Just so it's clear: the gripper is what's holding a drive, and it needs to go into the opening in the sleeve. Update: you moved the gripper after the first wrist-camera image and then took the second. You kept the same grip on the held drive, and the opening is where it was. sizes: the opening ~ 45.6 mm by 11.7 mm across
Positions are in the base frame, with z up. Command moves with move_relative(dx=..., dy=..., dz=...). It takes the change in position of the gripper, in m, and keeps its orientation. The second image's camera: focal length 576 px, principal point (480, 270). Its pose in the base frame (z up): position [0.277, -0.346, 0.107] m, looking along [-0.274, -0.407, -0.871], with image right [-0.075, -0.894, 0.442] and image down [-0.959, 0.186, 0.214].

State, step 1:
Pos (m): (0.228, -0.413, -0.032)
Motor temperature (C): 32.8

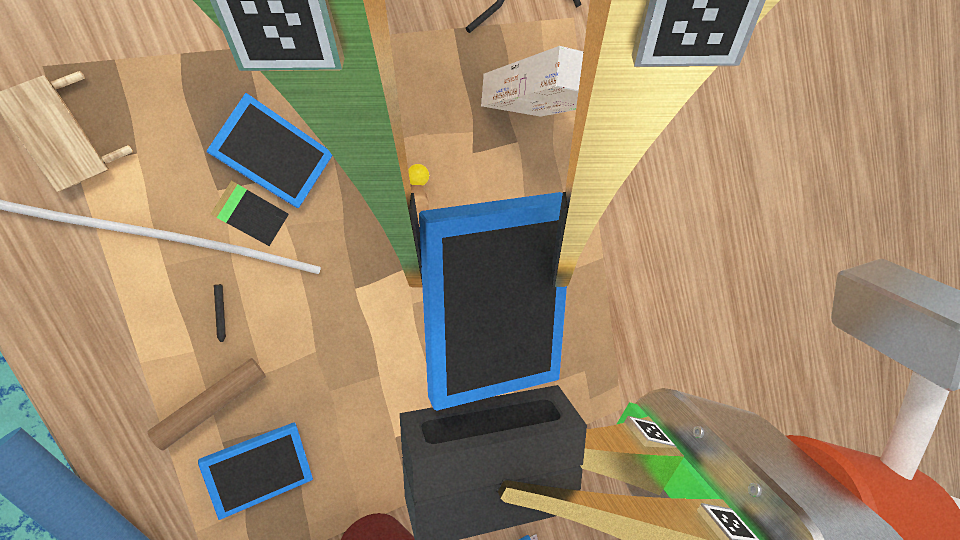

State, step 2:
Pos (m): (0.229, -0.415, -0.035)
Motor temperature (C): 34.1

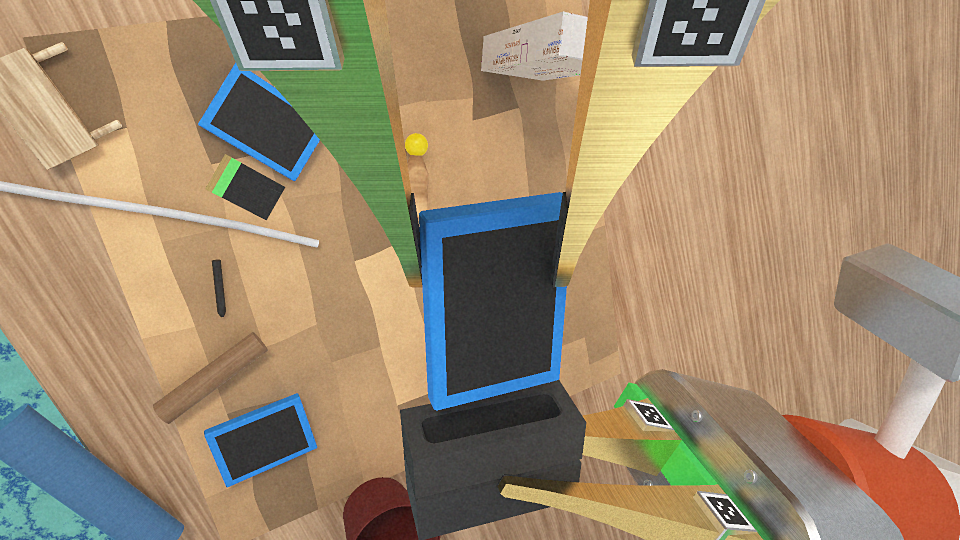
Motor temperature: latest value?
34.1 C

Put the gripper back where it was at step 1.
move_relative(dx=-0.001, dy=0.002, dz=0.003)

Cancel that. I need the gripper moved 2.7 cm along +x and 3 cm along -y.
move_relative(dx=0.027, dy=-0.030, dz=0.000)
